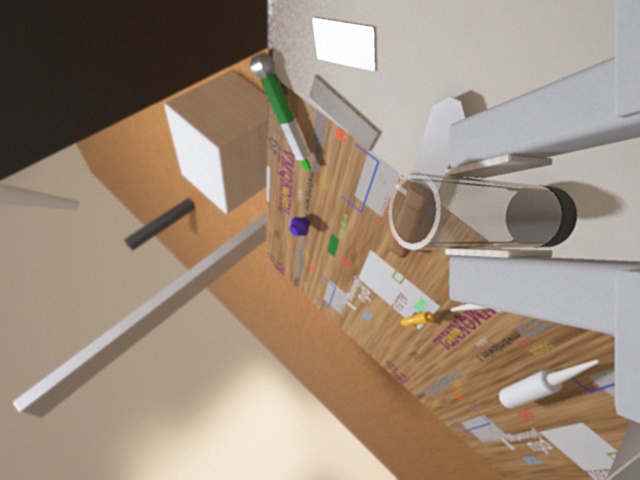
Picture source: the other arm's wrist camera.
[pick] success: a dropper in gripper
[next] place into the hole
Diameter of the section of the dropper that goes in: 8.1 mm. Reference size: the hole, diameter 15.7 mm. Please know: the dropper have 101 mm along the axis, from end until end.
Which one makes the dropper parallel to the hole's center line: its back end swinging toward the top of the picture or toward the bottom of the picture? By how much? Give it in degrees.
Down, 8.1°
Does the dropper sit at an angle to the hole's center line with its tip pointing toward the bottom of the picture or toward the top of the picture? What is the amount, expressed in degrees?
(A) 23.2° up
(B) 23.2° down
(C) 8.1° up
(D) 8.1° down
D
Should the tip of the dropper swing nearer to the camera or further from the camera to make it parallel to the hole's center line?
Nearer
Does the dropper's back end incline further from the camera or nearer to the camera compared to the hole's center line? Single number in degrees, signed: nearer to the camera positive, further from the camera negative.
5.8
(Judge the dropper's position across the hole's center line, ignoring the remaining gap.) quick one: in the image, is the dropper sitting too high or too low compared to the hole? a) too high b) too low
b
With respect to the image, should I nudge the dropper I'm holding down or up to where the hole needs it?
up
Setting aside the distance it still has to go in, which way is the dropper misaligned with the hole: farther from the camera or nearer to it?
Farther
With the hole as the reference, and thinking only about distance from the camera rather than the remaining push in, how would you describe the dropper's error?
Further from the camera than the target
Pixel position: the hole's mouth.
(412, 211)
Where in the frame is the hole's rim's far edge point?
(392, 210)
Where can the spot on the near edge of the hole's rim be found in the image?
(436, 211)
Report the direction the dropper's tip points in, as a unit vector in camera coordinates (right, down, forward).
[0.82, 0.13, 0.56]
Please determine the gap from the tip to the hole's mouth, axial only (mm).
69 mm
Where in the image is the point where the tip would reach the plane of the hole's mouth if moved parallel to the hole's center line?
(406, 217)
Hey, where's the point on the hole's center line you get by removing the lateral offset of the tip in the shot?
(77, 196)
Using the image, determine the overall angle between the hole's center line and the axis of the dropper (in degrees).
10.0°
